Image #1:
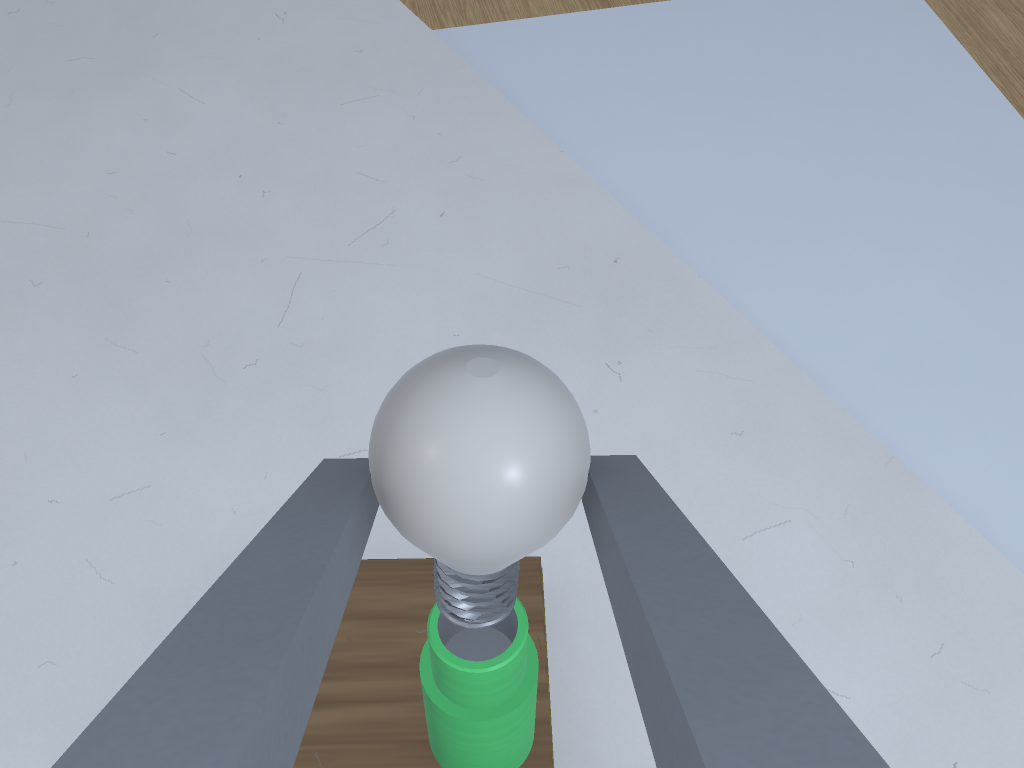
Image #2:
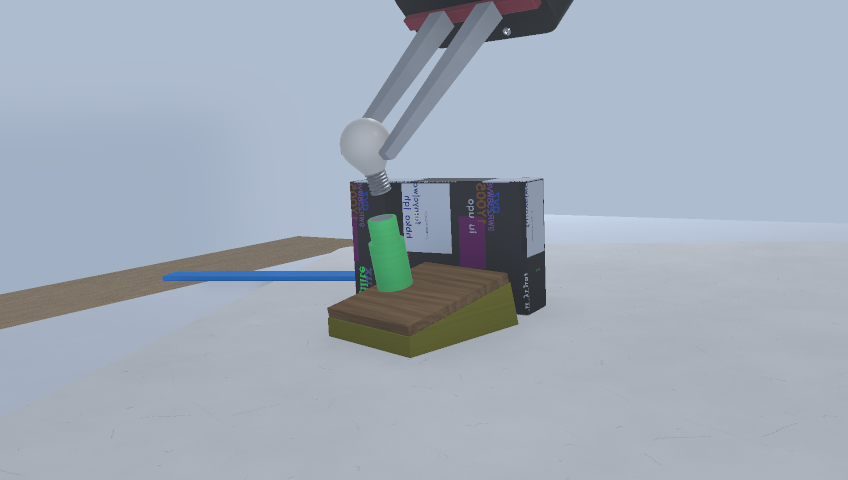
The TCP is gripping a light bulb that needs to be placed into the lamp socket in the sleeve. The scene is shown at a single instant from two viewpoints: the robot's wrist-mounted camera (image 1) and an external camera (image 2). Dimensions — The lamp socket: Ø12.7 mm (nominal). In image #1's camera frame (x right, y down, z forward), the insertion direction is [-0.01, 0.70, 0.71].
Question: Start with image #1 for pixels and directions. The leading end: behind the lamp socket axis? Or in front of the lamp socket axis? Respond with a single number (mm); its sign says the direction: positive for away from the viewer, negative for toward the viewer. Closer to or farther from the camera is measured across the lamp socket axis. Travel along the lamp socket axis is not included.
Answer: -3
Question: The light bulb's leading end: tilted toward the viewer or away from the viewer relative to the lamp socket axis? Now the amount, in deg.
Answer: Toward, 7°
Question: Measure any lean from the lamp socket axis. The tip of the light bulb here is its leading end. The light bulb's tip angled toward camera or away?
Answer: toward
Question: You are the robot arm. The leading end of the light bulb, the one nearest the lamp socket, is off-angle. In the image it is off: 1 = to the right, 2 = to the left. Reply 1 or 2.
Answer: 2
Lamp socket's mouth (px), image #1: (477, 623)
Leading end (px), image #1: (475, 596)
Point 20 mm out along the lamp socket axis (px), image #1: (475, 551)
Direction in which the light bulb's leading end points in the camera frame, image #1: [-0.04, 0.78, 0.62]
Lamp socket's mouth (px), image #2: (381, 218)
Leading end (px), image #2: (381, 191)
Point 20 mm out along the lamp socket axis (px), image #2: (374, 182)
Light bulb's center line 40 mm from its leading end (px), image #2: (358, 121)
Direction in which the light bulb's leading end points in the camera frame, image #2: [0.29, 0.90, 0.31]
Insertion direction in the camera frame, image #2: [0.18, 0.95, 0.27]
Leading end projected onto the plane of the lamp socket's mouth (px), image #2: (386, 216)
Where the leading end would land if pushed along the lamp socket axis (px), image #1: (477, 644)
